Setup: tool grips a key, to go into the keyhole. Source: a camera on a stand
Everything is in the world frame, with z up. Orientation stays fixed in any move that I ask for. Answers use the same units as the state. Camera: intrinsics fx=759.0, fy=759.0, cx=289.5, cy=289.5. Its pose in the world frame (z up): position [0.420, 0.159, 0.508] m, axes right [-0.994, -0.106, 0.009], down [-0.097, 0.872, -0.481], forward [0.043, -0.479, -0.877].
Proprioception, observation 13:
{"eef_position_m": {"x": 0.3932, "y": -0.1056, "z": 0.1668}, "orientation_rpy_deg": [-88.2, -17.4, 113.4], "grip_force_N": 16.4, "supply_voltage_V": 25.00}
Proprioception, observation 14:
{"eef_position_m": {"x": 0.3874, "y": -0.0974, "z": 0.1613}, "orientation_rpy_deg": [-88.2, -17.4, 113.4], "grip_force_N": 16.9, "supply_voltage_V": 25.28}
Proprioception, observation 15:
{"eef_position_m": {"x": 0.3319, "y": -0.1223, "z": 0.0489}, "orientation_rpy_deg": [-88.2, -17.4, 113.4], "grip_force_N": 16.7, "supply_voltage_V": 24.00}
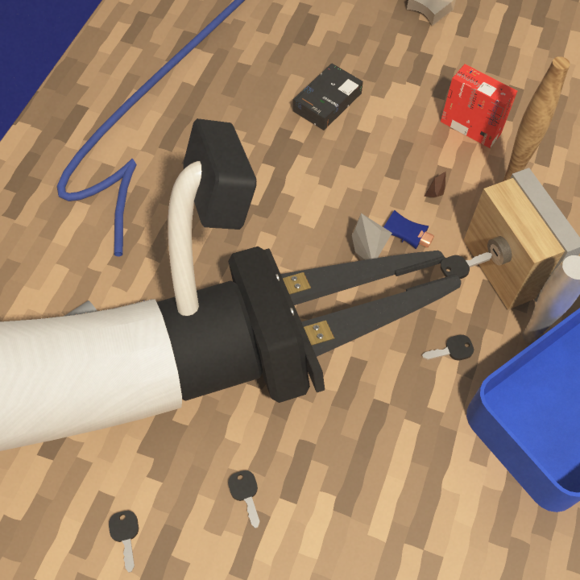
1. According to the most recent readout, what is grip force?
16.7 N
